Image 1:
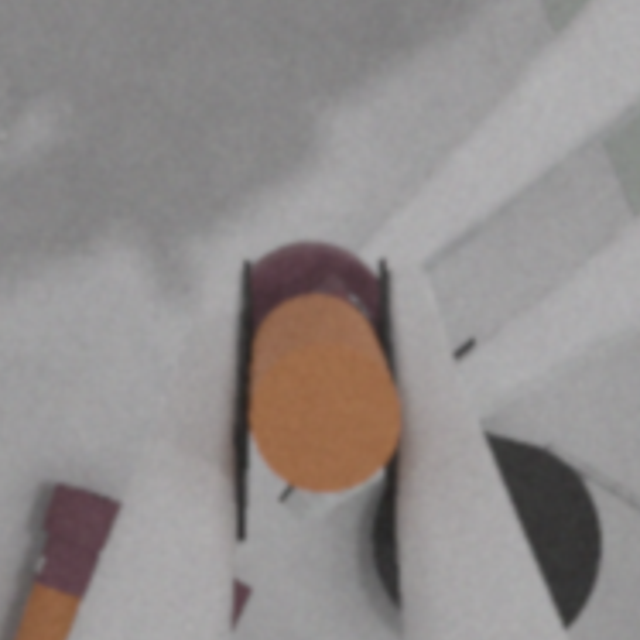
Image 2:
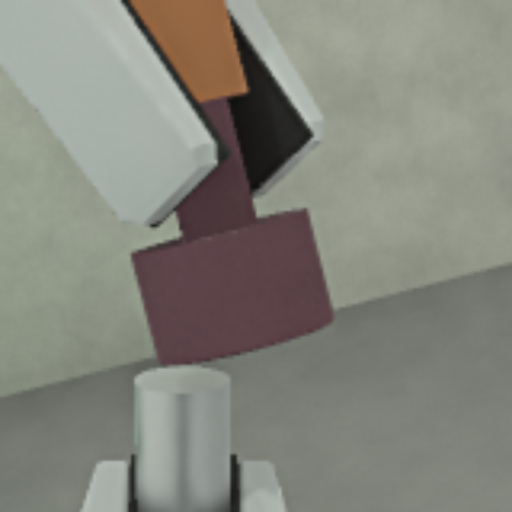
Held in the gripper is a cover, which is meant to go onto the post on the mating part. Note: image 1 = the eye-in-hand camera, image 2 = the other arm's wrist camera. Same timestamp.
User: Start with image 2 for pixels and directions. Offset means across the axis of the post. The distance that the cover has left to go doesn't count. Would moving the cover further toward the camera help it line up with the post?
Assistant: No

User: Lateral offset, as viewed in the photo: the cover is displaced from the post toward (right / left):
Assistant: Right

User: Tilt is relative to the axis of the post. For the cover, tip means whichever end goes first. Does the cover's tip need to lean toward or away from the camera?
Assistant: It needs to lean away from the camera.

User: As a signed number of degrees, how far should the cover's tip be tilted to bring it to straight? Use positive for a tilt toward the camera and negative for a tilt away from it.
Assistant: -9°

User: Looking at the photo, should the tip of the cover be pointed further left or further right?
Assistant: It should be pointed further left.
